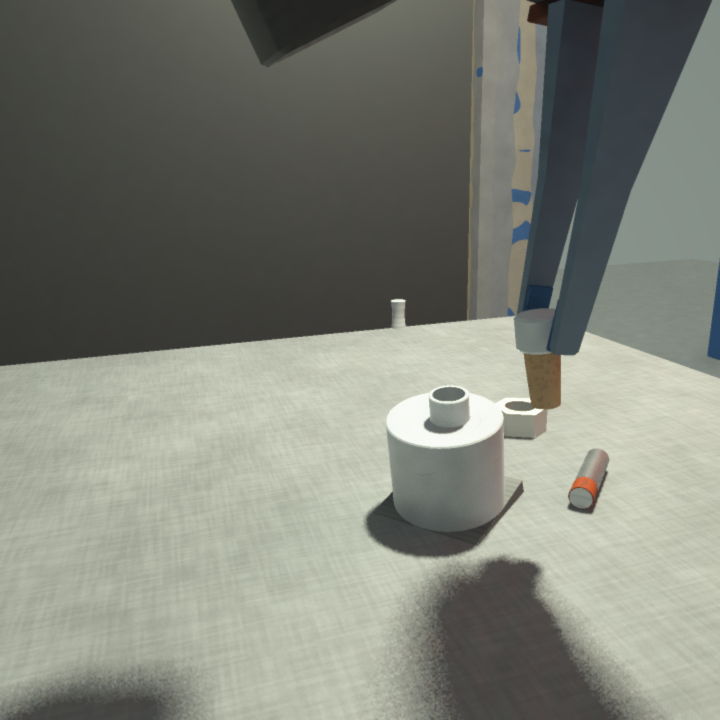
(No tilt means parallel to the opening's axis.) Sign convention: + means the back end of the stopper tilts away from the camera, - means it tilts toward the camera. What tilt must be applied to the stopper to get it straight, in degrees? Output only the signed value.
-7
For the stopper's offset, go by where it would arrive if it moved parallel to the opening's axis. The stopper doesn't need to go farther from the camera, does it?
Yes, it does.
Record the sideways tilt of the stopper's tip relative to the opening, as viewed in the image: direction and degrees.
Right, 4°
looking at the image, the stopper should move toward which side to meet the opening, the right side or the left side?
the left side
